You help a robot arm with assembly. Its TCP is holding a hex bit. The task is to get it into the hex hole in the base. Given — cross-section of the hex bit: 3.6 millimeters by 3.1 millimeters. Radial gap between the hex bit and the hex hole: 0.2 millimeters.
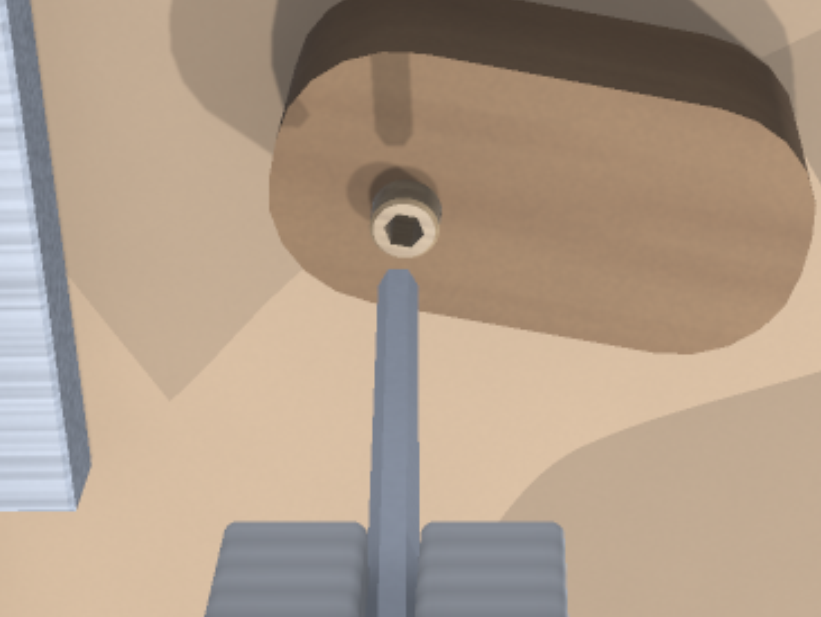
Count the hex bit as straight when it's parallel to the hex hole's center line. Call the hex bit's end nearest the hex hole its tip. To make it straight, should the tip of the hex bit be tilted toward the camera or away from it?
The tip should be tilted 9.0° toward the camera.

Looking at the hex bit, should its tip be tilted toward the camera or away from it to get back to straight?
toward

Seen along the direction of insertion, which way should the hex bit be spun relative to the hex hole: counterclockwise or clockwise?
It should be spun clockwise.

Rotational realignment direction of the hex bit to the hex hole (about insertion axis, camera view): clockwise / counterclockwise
clockwise

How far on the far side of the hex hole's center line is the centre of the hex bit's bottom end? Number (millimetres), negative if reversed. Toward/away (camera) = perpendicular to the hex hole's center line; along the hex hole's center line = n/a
-1.3

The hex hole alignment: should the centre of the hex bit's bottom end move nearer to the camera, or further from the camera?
Further

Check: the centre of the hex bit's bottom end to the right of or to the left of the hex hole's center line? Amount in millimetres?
Right, 0.1 mm

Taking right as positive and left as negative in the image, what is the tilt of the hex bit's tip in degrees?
-2.9°

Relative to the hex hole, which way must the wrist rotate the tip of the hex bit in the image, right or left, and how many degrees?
Right, 2.9 degrees

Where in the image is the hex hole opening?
(404, 230)

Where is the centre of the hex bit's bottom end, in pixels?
(398, 284)

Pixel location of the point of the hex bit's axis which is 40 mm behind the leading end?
(393, 549)

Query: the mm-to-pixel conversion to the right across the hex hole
10.5

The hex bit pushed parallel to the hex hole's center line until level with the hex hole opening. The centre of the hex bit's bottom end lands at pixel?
(406, 219)
